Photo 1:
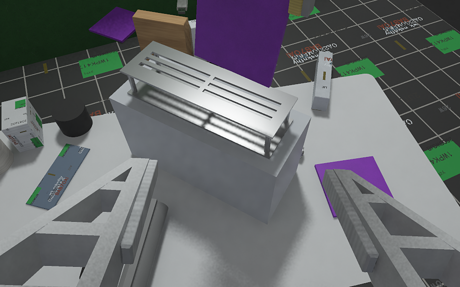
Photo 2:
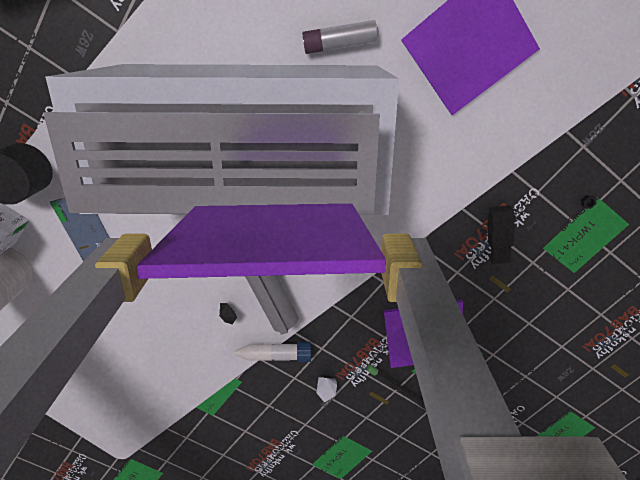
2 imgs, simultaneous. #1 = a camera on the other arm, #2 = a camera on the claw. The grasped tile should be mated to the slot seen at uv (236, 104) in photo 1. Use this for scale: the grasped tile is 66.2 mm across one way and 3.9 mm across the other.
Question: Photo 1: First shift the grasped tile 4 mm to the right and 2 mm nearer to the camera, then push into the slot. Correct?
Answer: Not yet. Swing the grasped tile's back end 7° to the left and 6° nearer to the camera, pivoting on its leading end. Then make that move, and slide it straight in.
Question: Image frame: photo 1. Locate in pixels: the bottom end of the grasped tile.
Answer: (231, 70)
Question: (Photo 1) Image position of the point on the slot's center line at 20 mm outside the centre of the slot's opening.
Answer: (236, 87)
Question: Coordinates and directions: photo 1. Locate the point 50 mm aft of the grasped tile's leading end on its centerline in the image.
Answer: (240, 8)
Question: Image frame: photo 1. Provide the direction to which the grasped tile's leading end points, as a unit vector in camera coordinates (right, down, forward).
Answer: [-0.12, 0.66, 0.74]
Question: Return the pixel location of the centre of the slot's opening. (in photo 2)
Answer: (290, 182)
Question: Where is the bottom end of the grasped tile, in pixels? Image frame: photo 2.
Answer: (274, 208)
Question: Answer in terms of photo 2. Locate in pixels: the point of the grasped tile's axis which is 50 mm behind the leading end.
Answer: (268, 244)
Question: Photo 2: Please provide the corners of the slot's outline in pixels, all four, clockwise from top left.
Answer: (223, 177), (357, 178), (356, 186), (223, 186)
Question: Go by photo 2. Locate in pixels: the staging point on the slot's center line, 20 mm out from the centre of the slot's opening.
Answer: (287, 195)
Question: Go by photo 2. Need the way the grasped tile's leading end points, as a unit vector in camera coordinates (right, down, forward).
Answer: [-0.06, -0.29, 0.95]
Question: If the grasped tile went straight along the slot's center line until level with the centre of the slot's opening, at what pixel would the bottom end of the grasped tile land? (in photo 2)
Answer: (281, 182)
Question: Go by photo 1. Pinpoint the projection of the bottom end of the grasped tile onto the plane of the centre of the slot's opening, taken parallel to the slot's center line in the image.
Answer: (231, 102)
